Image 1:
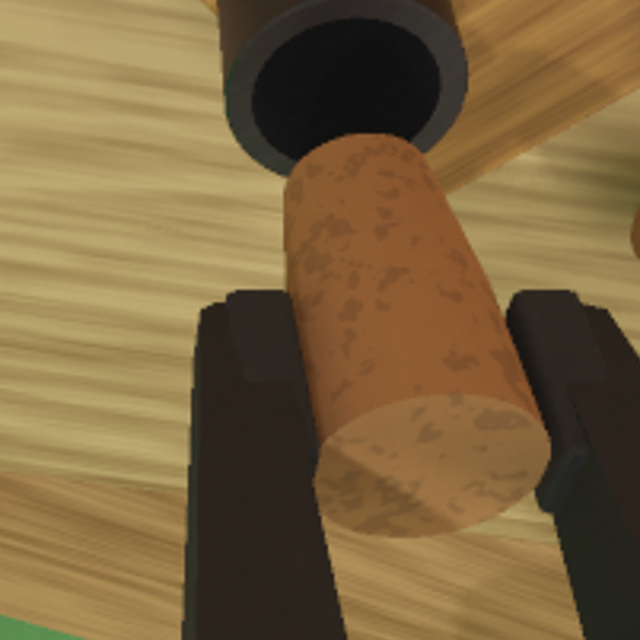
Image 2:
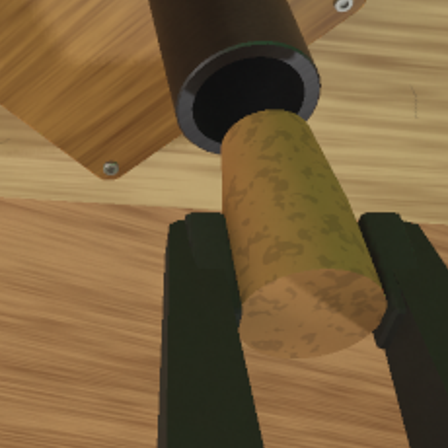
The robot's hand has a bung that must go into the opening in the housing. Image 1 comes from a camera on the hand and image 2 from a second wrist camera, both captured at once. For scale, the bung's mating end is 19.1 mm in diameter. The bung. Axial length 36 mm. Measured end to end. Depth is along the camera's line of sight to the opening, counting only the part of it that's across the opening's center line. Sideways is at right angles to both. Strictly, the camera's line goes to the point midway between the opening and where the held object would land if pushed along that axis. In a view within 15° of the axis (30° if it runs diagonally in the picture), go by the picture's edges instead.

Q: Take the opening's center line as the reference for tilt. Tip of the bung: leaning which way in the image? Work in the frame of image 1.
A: Left

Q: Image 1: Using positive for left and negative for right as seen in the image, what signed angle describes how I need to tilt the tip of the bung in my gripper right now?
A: -3°

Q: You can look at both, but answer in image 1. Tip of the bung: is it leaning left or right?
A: Left.

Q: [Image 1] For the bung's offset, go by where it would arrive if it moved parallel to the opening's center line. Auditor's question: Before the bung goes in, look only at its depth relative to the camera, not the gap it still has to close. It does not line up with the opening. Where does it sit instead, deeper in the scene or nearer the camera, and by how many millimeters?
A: Deeper in the scene, 1.8 mm

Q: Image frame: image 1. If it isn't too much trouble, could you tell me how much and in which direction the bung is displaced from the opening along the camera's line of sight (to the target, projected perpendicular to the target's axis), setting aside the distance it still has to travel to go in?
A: 1.8 mm away from the camera
